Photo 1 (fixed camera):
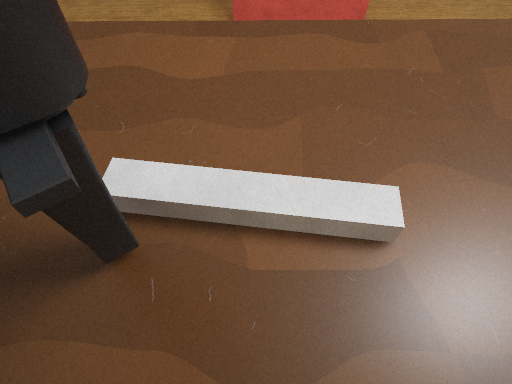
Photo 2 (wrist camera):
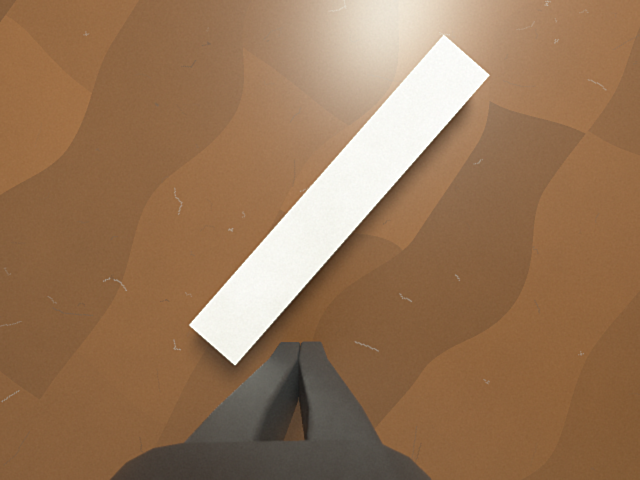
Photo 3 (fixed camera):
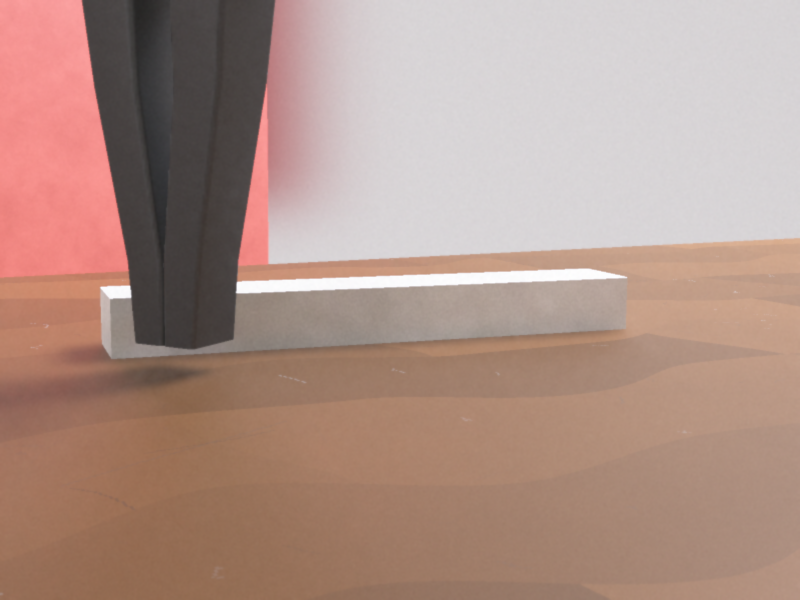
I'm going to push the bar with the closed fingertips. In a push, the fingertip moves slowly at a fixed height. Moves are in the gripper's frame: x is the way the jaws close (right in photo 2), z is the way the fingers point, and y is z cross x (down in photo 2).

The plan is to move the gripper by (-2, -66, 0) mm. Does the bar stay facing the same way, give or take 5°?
No.

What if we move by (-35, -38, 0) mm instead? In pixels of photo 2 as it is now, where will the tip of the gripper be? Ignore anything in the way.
(219, 276)

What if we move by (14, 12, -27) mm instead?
(335, 420)
